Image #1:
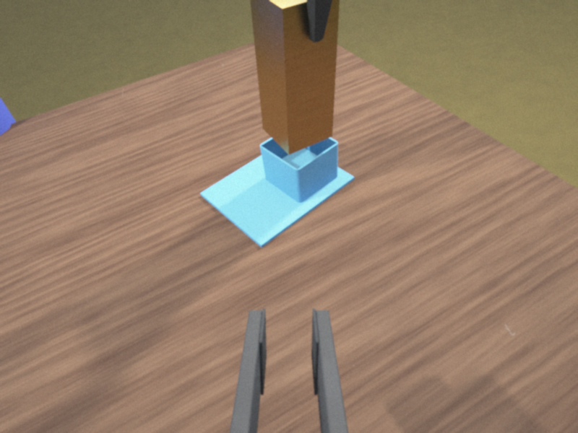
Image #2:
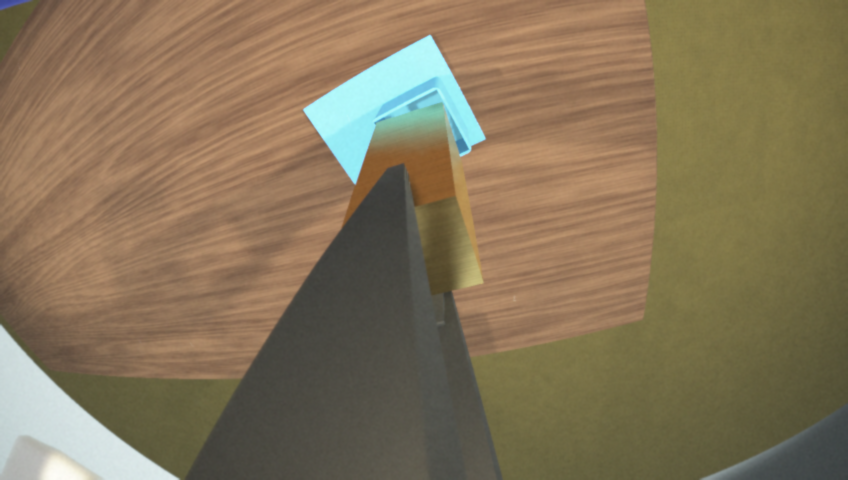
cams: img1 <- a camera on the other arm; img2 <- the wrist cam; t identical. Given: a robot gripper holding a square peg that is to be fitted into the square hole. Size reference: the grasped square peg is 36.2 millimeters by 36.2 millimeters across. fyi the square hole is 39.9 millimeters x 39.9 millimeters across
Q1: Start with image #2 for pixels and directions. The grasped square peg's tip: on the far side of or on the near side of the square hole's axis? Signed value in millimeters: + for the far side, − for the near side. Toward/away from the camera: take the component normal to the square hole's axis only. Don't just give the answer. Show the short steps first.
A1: Image #2: tip at (420, 142), square hole at (422, 135)
Image #1: tip at (297, 132), square hole at (298, 144)
Let g be the gap along the axis, d the offset away from image #2's camera, and s the offset to the right in image #2
s ≈ -0.4 mm
In image #2 it looks 3.8 mm out along the axis: 0.34 g + 0.94 d = 3.8
In image #1 it looks 8.3 mm out along the axis: 0.8 g - 0.6 d + 0.03 s = 8.3
Solving: g = 10.6 mm, d = 0.2 mm
=> 0.2
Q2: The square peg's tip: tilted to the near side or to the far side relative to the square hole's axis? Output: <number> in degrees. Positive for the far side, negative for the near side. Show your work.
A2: If it were straight, the square peg would be seen about 21° from end-on
It's seen about 22° from end-on
Its back end leans 22 - 21 = 1° to the far side, so its tip points to the near side
=> -1
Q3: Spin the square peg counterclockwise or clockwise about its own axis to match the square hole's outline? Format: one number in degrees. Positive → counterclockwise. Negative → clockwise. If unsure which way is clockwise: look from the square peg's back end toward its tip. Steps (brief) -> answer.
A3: Across its tip, its midline runs from (388, 152) to (452, 132)
Matched to the square hole, that would run from (391, 157) to (450, 127)
So it's rolled about 10° clockwise
=> 10
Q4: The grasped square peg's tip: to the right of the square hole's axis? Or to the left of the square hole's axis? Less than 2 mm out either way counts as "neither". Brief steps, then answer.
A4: Tip at (420, 142), square hole at (422, 135)
Gap along the axis ≈ 10.6 mm
Pushed straight in, it lands at (421, 135)
Its miss has a component of 0.7 px left
Scale that way ≈ 1.79 px/mm
Offset = 0.7 / 1.79 = 0.4 mm
=> neither
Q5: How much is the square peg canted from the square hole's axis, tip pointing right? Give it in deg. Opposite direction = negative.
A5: -3
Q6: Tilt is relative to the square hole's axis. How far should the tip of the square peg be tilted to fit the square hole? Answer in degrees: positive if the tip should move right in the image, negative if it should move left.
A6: +3°
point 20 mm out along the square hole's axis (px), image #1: (296, 121)
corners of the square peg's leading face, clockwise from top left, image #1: (262, 128), (304, 112), (332, 136), (288, 154)
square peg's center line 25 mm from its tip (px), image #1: (296, 102)
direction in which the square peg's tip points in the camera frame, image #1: [0.03, 0.67, 0.74]
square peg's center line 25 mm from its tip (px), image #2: (419, 162)
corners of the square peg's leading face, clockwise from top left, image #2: (376, 122), (442, 101), (461, 161), (400, 179)
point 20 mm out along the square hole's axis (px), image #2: (419, 148)
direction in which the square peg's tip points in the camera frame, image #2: [0.00, -0.60, 0.80]
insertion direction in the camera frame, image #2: [0.05, -0.58, 0.81]
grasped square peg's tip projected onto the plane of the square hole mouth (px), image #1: (298, 144)
